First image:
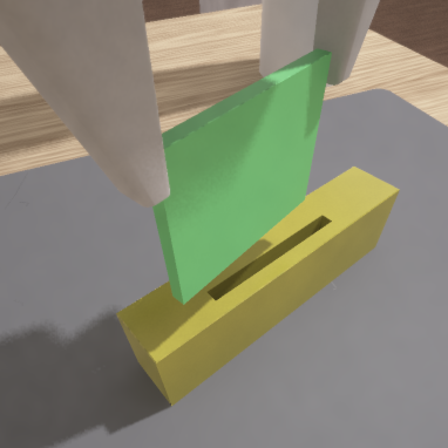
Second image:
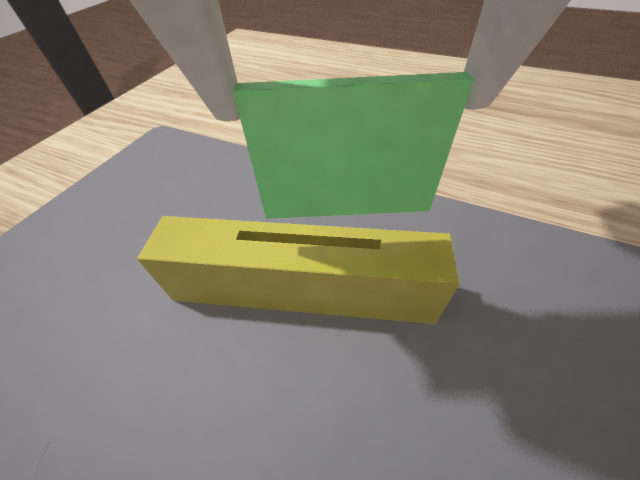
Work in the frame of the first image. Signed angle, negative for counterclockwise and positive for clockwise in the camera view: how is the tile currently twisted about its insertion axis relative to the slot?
-8°

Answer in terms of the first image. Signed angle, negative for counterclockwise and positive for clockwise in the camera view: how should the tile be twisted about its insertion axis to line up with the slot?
8°

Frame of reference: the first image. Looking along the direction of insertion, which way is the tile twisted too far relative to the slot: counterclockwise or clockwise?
counterclockwise

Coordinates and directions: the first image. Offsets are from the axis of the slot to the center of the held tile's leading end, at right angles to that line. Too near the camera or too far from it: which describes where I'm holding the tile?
Too near the camera.

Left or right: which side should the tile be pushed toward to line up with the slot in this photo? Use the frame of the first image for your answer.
right

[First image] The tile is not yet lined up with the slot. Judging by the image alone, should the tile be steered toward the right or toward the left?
Toward the right

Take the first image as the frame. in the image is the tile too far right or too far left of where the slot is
too far left
